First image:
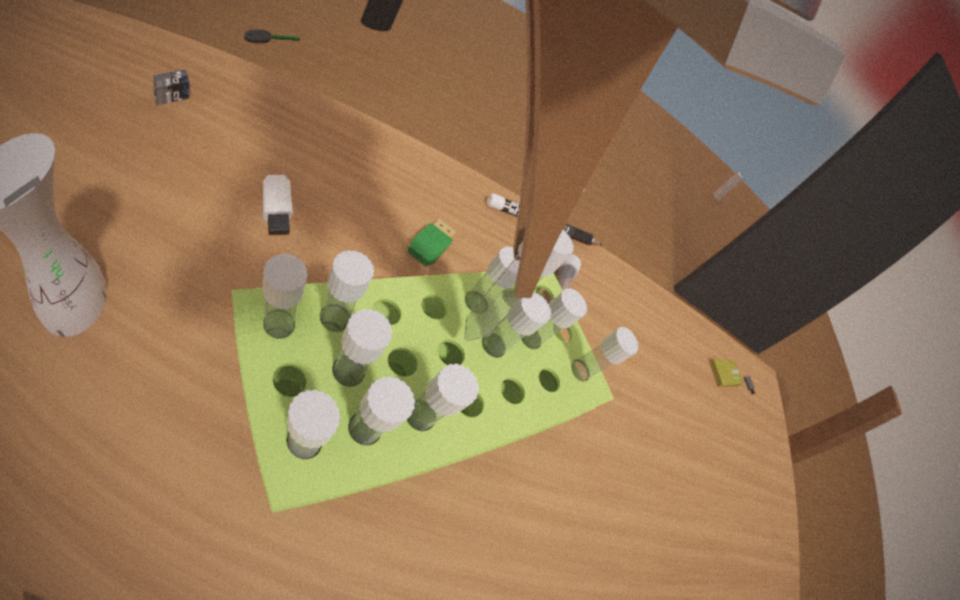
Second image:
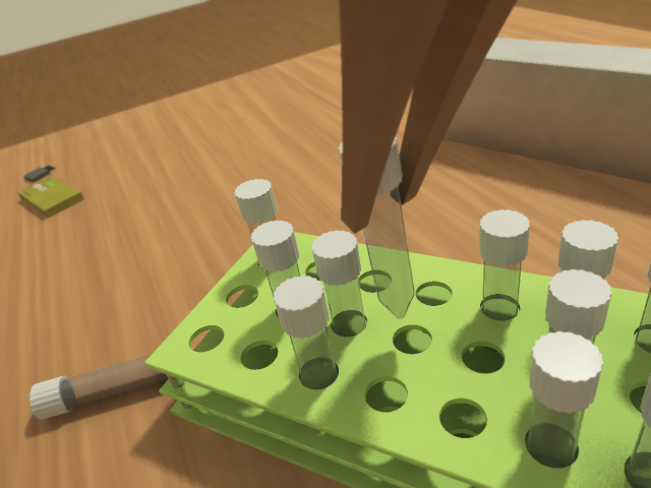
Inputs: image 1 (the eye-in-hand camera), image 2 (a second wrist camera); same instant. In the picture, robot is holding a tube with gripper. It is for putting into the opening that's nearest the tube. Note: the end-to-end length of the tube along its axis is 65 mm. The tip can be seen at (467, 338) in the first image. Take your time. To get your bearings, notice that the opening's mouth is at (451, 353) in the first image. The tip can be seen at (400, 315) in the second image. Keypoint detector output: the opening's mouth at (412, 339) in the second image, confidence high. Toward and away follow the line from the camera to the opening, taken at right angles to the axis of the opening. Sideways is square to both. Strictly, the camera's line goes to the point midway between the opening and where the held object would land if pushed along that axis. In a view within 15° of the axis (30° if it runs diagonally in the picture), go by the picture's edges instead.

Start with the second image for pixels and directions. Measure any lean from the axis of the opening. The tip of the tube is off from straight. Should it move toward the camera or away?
toward

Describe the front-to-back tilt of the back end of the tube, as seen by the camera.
Leaning toward the camera

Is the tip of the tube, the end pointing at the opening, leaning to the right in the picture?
Yes

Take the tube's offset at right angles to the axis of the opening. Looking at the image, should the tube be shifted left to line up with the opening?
No

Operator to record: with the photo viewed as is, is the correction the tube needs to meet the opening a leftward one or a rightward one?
Rightward
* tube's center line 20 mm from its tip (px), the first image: (489, 313)
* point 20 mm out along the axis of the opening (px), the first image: (471, 333)
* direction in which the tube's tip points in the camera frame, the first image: [-0.46, 0.57, 0.68]
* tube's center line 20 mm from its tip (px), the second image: (391, 272)
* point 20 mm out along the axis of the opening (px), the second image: (408, 296)
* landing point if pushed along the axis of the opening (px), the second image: (402, 339)
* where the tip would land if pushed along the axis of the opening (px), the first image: (456, 349)

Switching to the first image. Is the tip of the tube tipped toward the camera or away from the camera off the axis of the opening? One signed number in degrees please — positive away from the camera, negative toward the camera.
-4
